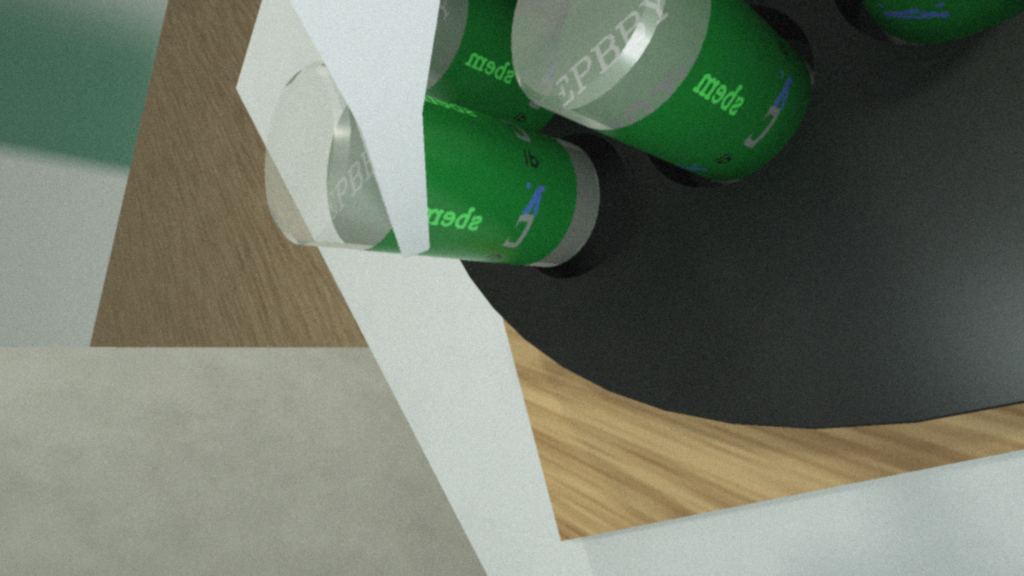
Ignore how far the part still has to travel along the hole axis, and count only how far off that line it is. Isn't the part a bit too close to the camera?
Yes
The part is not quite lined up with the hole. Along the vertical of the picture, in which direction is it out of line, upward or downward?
Downward
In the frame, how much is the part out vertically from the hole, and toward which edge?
0.8 mm, toward the bottom edge
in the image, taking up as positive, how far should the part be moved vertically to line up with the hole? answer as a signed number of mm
+0.8 mm
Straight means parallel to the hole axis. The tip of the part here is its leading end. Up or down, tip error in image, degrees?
Up 2.1°
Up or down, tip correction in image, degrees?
Down 2.1°
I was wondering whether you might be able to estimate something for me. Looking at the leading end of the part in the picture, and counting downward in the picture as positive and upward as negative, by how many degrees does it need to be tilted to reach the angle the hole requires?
+2.1°
